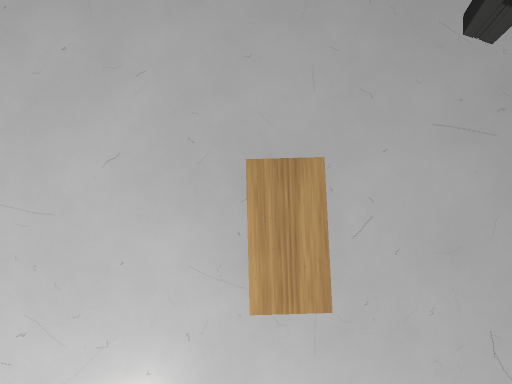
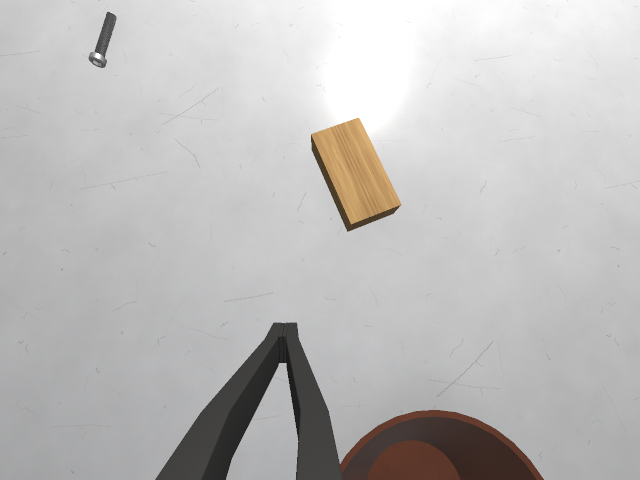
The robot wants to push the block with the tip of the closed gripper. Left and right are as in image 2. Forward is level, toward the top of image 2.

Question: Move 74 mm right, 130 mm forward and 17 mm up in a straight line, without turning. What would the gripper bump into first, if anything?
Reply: Nothing
